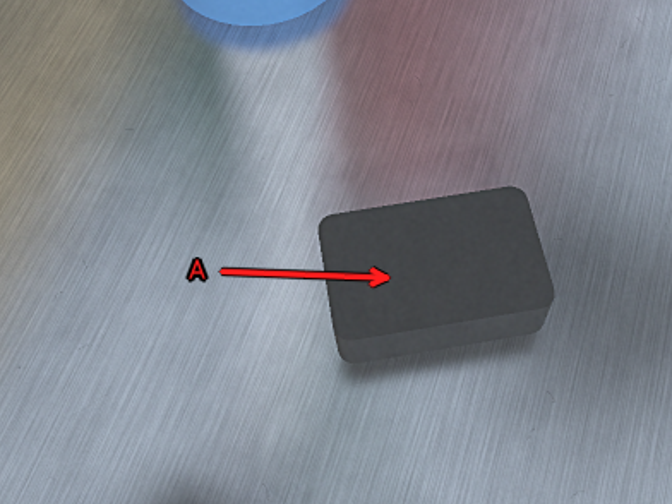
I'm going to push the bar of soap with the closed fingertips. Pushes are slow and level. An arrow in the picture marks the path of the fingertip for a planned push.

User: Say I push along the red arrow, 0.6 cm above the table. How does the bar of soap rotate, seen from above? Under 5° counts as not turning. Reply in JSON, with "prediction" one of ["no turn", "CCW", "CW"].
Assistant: {"prediction": "no turn"}

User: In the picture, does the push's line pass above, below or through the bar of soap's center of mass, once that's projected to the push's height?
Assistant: Through it

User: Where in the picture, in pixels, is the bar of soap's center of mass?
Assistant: (432, 274)

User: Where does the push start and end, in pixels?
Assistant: From (222, 271) to (386, 277)
